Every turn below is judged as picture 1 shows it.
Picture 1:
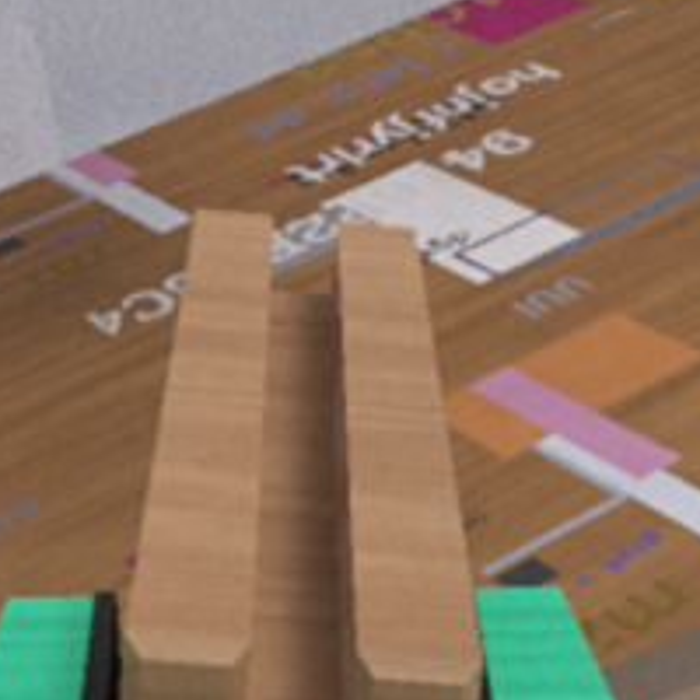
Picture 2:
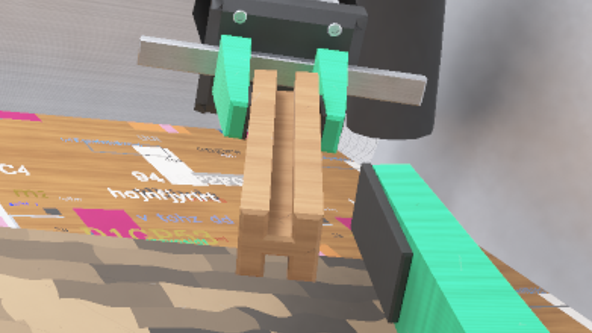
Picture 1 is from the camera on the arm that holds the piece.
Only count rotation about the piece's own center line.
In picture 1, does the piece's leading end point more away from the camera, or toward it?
Away
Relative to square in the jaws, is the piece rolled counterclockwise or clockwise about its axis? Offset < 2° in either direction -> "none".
Clockwise
